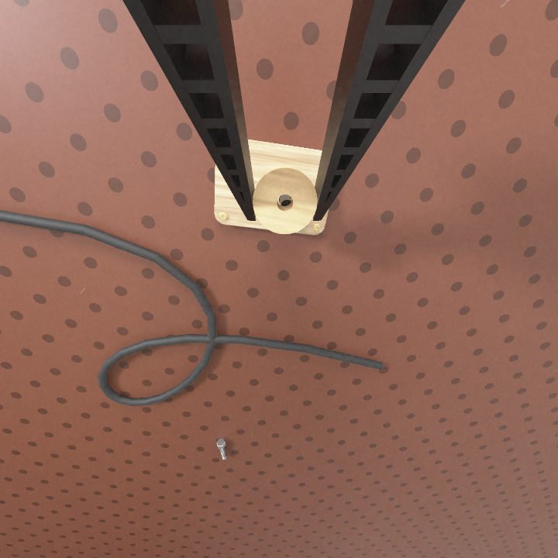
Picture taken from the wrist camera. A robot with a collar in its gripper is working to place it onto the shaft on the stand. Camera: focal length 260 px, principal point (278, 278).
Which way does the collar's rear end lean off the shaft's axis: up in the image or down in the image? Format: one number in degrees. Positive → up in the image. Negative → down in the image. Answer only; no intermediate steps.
1
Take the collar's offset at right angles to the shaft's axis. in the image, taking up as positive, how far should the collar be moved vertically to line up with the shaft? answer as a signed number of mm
-5 mm
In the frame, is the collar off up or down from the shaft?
up
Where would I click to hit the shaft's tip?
(287, 206)
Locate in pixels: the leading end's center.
(284, 198)
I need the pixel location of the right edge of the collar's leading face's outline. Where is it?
(314, 198)
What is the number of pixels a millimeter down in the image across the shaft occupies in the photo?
2.0
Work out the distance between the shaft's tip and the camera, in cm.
13.4 cm
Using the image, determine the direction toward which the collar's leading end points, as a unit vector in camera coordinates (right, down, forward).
[0.00, -0.45, 0.89]
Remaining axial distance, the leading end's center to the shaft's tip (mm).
Unclear when looking along the axis: roughly 1 to 15 mm. A look from the side would help.
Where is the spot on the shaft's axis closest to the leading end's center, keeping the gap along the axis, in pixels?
(287, 208)
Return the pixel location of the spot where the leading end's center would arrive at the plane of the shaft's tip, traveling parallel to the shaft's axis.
(284, 196)
